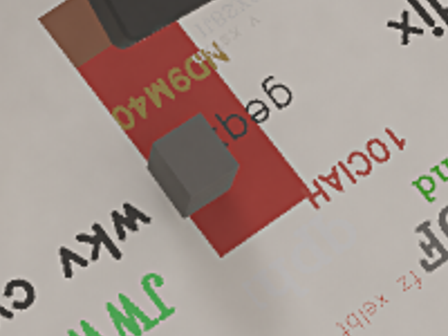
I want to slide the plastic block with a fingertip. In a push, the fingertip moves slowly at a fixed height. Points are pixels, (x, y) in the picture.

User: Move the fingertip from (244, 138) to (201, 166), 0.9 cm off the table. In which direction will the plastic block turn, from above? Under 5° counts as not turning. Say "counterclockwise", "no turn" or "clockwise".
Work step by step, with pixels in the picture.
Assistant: In the picture, it goes mostly left.
The center of mass is at (191, 166). Projected to the push's height, it's at (189, 173).
The push's line passes through the center of mass.
Pushing left, through the center of mass, slides it with almost no turn.
Answer: no turn
